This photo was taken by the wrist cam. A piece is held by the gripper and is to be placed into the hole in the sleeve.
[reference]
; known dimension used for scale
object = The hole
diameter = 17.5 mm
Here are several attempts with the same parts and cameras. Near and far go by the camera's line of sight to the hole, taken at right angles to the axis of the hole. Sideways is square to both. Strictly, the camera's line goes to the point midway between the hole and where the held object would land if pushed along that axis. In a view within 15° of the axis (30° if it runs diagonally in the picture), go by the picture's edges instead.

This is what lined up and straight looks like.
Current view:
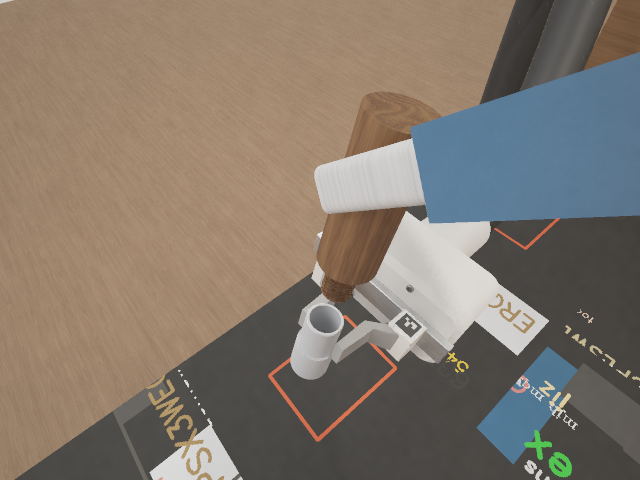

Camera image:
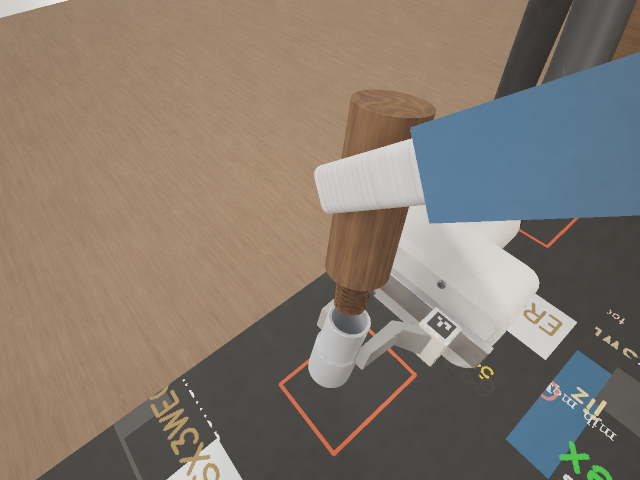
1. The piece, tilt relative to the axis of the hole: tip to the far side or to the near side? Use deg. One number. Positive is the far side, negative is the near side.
-5
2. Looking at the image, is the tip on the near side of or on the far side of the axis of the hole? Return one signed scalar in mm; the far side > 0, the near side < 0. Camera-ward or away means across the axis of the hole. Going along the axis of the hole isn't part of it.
4.2
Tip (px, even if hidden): (349,304)
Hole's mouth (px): (349,318)
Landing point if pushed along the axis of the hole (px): (347,309)
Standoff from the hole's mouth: 4.6 mm

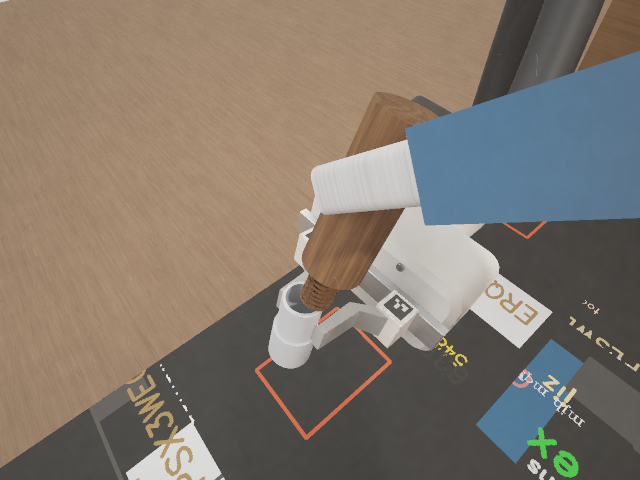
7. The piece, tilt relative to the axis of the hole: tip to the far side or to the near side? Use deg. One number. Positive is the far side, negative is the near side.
-8
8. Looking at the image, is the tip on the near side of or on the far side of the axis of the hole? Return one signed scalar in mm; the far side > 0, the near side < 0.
-0.7
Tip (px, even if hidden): (315,299)
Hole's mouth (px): (303,298)
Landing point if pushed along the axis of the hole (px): (314,302)
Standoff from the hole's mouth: 2.9 mm

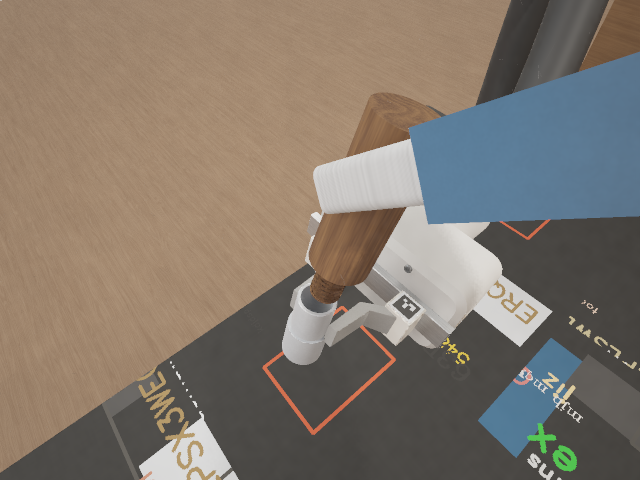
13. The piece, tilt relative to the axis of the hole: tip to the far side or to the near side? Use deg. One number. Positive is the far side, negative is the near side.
-2
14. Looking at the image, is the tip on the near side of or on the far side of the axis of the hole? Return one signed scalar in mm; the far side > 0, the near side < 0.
-1.2
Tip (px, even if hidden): (324,291)
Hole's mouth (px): (317,298)
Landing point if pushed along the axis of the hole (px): (321,301)
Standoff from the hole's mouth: 8.6 mm

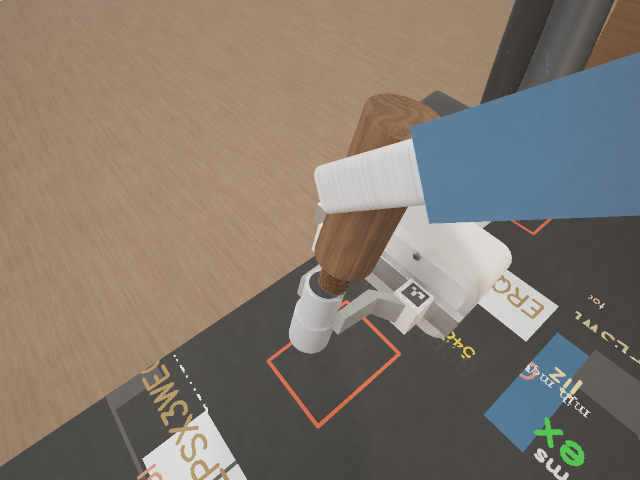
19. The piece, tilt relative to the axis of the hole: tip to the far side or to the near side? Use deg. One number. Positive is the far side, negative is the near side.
4
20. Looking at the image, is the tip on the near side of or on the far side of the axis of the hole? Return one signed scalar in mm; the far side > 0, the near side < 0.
1.9
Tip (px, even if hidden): (332,282)
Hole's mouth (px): (326,284)
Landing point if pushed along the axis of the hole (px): (332,283)
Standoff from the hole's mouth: 0.7 mm
